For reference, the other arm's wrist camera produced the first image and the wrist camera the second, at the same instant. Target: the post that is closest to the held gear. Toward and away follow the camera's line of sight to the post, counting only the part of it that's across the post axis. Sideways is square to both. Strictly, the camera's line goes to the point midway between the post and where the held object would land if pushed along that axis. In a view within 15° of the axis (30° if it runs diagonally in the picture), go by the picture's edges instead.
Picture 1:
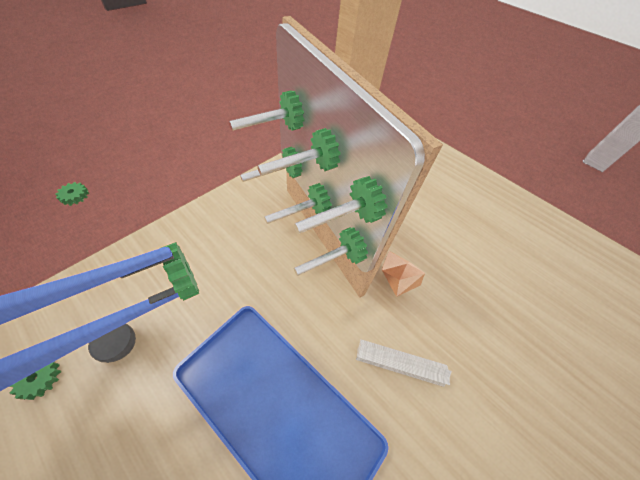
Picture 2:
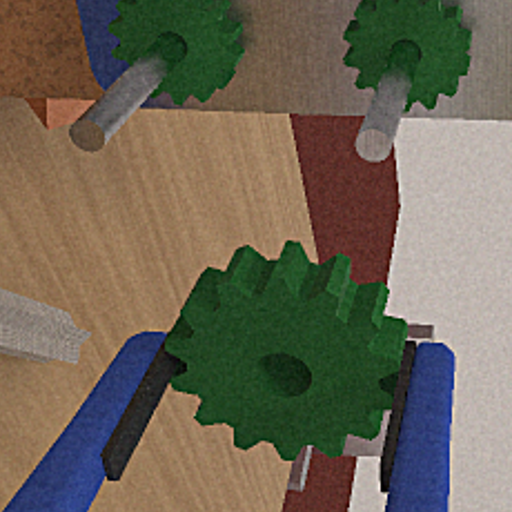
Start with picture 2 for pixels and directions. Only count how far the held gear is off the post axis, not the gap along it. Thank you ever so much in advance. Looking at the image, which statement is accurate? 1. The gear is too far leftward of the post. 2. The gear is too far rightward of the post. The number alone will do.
1

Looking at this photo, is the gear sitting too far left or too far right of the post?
It's sitting too far left.

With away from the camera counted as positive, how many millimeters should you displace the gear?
2.8 mm
